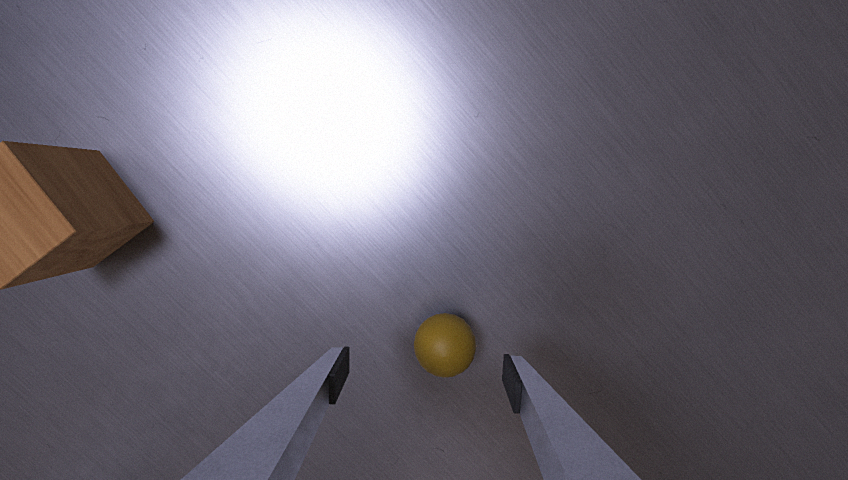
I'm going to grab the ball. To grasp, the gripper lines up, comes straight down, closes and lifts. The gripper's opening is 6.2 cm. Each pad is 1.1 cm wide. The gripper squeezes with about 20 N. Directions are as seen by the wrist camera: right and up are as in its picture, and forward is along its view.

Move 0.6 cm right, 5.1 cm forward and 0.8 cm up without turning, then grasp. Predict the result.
It slips out as the fingers close.

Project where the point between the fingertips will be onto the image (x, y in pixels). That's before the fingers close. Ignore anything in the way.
(436, 317)

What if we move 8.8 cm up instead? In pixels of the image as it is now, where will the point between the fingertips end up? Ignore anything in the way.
(425, 146)

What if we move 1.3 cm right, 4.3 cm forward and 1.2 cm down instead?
(450, 358)

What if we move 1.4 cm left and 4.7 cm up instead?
(390, 246)

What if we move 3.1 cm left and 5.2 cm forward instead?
(368, 331)

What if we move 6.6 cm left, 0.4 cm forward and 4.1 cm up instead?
(267, 262)

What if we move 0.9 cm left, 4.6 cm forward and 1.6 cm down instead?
(408, 364)

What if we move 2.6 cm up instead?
(425, 298)

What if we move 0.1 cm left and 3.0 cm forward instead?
(424, 342)
